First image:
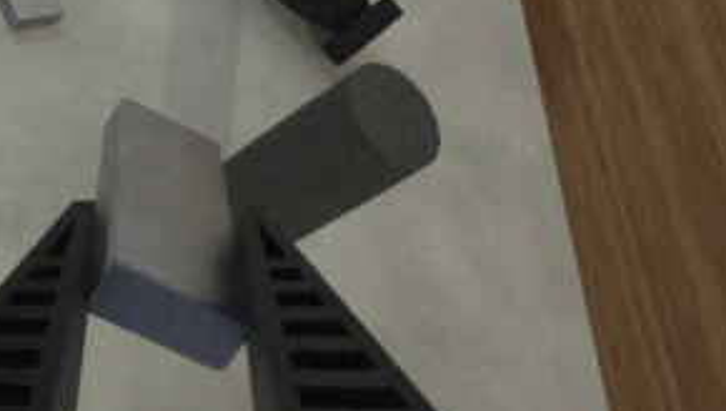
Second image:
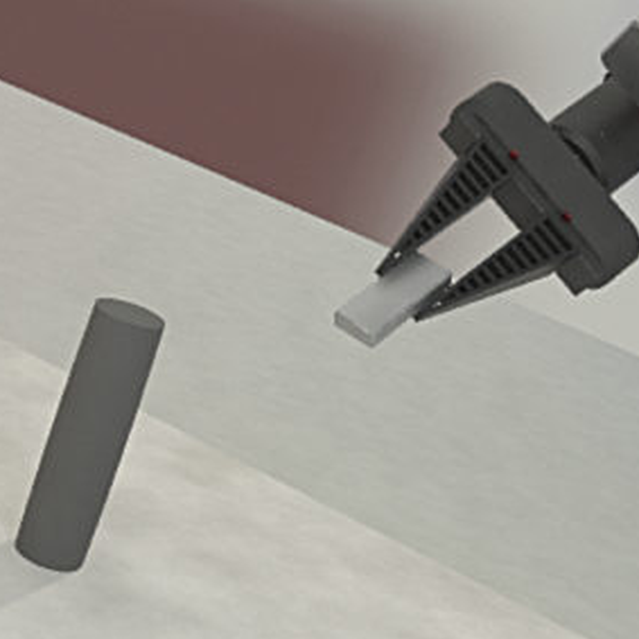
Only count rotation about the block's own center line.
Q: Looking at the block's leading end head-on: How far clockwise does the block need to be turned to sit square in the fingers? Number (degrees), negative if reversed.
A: 28
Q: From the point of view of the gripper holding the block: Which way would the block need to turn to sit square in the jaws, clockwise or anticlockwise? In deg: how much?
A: Anticlockwise, 28°
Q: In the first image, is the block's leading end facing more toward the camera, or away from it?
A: Away
